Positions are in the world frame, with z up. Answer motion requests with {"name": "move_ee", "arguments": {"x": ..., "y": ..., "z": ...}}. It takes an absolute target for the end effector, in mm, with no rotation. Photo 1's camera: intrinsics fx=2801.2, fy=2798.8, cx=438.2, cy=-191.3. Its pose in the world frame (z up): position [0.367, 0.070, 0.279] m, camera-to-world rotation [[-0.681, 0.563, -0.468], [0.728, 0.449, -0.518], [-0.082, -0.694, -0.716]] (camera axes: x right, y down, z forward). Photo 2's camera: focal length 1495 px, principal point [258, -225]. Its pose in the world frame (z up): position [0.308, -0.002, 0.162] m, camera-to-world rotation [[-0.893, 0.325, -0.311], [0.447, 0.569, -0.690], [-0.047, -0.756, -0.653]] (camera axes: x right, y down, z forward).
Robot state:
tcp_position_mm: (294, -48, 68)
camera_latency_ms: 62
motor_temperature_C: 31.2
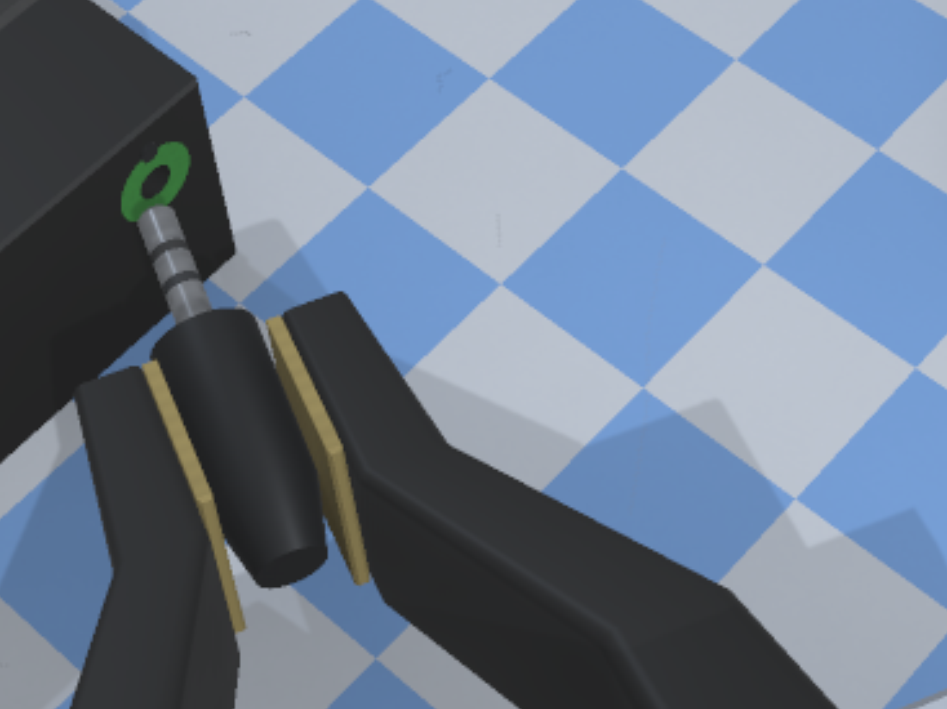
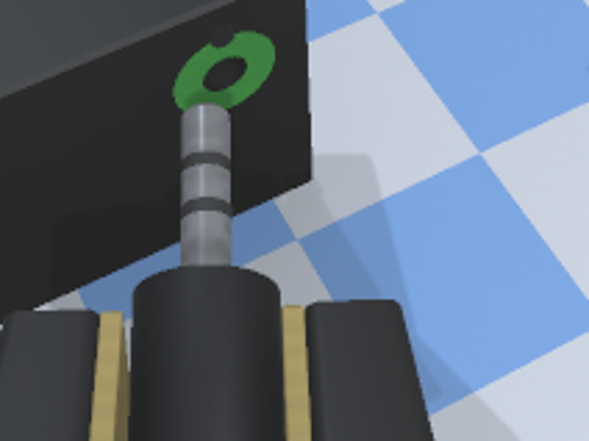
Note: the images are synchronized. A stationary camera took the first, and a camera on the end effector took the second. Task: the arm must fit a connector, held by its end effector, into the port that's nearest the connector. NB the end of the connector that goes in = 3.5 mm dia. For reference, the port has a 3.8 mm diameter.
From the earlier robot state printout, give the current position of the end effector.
(294, -48, 68)
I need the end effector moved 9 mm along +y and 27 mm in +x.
{"name": "move_ee", "arguments": {"x": 321, "y": -39, "z": 68}}
